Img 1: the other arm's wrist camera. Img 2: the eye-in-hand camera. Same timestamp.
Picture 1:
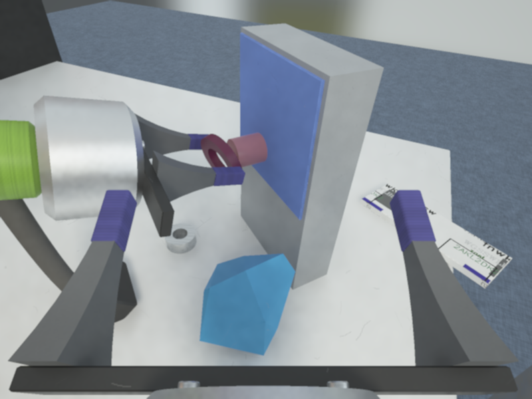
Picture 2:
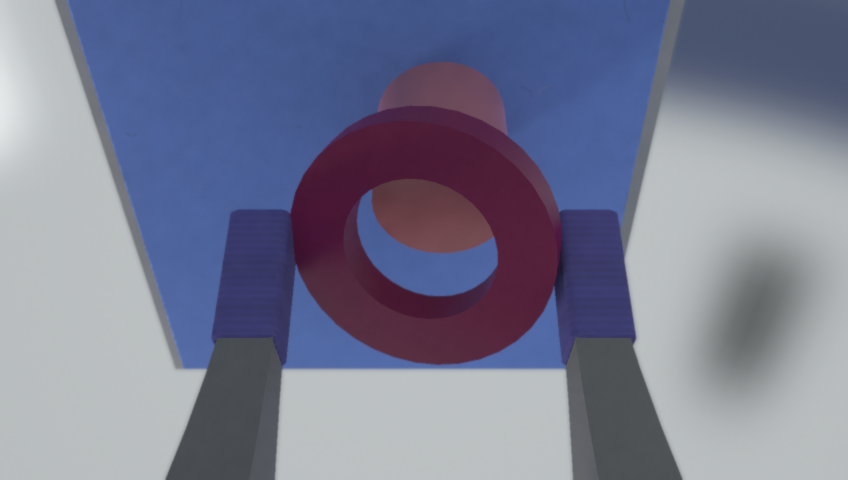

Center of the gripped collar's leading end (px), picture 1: (225, 157)
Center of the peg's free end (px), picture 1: (232, 154)
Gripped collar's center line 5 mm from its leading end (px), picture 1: (219, 161)
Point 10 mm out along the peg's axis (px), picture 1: (220, 157)
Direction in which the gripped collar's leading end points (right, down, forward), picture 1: [0.73, -0.59, 0.36]
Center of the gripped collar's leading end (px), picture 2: (429, 231)
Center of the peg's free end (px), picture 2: (443, 201)
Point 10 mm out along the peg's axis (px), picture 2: (444, 245)
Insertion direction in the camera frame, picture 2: [0.00, -0.68, 0.73]
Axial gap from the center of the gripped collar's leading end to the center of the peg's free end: 6.8 mm
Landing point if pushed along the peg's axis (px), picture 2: (429, 202)
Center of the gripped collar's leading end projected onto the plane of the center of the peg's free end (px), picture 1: (233, 155)
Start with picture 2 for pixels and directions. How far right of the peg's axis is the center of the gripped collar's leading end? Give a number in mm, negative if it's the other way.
-2.2
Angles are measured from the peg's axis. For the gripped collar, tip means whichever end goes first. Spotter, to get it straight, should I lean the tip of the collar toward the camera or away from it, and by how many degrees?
Toward the camera, 14.9°
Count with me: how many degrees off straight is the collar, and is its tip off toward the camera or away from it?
14.9 degrees, away from the camera.
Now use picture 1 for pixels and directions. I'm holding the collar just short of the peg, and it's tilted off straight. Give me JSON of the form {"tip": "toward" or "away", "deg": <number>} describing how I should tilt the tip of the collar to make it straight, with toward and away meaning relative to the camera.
{"tip": "toward", "deg": 3.4}
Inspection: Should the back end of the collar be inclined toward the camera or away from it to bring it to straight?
The back end should be inclined 3.4° away from the camera.
